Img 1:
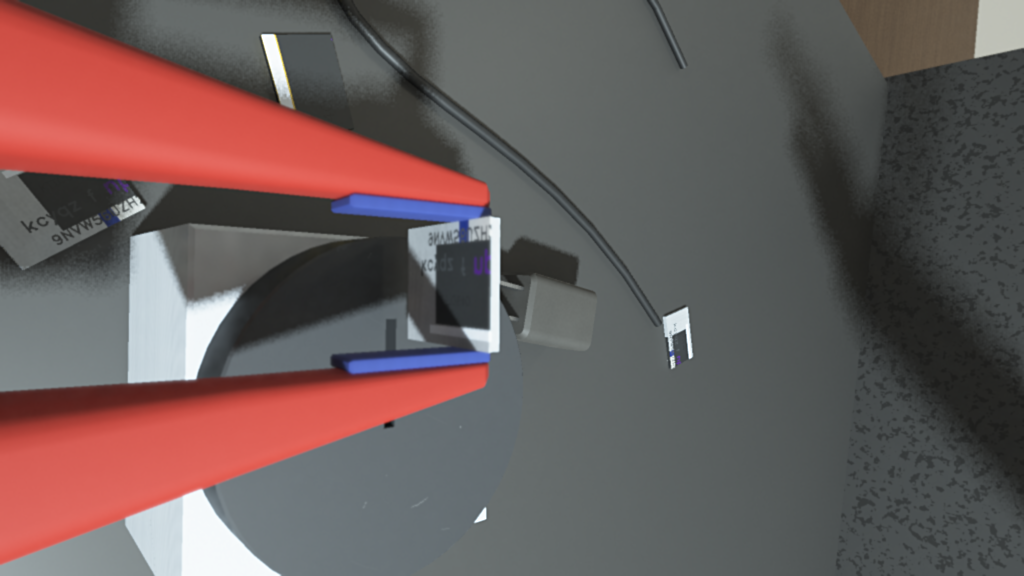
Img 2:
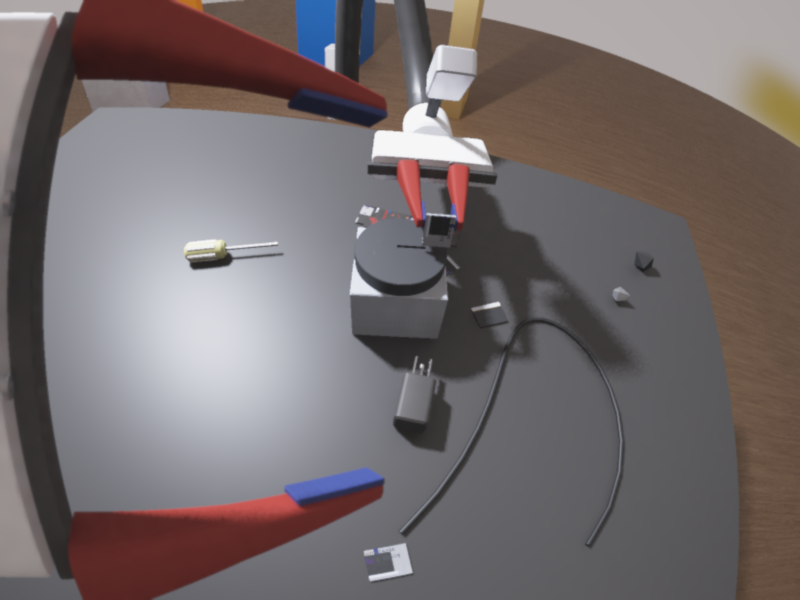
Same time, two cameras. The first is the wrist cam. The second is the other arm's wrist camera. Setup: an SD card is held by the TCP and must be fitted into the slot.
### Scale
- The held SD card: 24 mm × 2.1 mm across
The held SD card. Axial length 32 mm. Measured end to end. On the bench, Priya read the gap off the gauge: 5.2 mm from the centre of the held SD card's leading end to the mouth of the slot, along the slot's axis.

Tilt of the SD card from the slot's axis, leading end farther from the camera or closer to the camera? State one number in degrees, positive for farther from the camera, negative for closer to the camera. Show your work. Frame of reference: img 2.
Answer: If it were straight, the SD card would be seen about 46° from end-on
It's seen about 51° from end-on
Its rear end leans 51 - 46 = 5° farther from the camera, so its leading end points closer to the camera
So: -5
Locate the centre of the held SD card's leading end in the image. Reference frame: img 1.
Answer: [412, 284]
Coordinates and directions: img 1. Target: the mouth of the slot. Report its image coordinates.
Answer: [390, 373]
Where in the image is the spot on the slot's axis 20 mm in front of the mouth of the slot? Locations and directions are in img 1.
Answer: [442, 386]
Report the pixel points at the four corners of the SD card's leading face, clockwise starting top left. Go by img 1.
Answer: [408, 229], [416, 229], [416, 338], [407, 338]
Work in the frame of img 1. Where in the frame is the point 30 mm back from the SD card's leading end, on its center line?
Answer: [488, 284]
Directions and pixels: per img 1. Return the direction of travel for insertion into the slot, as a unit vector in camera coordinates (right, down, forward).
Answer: [-0.68, -0.02, 0.74]
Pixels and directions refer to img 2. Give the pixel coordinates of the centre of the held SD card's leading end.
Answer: [435, 245]
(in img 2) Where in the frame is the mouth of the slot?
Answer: [411, 247]
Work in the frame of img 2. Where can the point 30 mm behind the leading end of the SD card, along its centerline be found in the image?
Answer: [440, 217]
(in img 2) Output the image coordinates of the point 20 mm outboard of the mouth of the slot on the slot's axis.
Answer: [413, 230]
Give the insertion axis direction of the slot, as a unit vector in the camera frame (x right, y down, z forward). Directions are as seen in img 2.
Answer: [-0.07, 0.60, 0.80]
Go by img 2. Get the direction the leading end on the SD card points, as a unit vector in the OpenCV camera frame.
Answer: [-0.08, 0.68, 0.73]
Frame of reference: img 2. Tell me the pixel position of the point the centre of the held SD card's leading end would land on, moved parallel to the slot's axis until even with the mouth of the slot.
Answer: [435, 250]
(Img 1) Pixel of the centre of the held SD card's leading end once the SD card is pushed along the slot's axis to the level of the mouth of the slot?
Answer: [399, 283]
